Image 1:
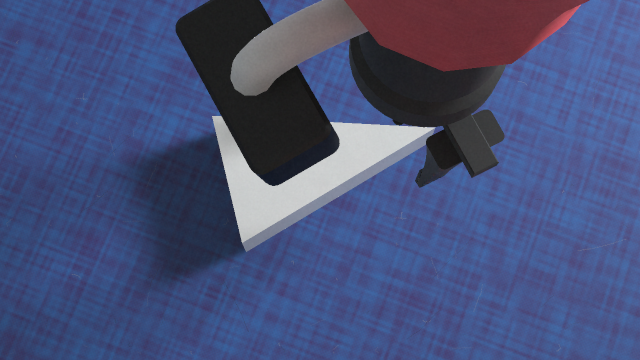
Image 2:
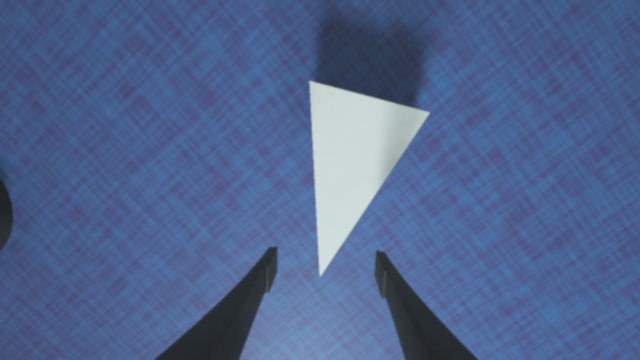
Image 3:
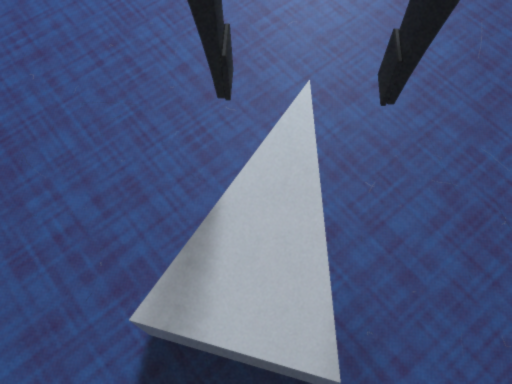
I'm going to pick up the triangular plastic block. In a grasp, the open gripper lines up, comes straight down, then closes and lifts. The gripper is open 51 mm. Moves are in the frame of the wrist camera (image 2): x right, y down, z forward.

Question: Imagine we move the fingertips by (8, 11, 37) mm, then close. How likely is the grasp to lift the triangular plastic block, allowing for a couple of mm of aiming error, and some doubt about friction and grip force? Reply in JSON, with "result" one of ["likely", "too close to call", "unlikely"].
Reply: {"result": "likely"}

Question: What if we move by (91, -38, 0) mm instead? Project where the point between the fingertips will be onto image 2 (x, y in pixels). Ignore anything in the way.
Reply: (499, 188)

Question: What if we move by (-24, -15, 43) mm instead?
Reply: (289, 220)

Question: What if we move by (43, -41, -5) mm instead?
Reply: (411, 182)

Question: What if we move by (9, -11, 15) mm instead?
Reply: (340, 234)

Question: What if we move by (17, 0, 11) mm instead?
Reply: (356, 255)

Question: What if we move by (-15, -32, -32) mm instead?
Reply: (292, 206)
